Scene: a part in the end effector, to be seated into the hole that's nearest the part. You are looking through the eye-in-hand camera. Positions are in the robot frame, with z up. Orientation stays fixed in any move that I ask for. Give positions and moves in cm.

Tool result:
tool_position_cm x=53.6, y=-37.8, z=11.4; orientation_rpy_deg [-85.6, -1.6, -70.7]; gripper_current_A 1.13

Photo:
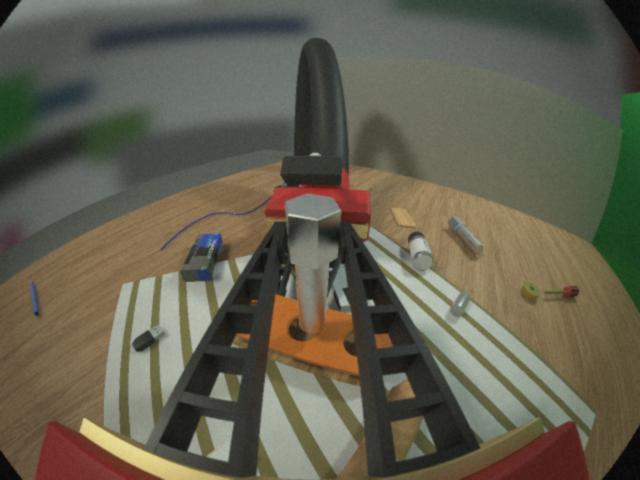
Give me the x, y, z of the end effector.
x=53.6, y=-37.8, z=11.4
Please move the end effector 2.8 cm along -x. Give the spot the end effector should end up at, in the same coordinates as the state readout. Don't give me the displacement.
x=50.8, y=-37.8, z=11.4
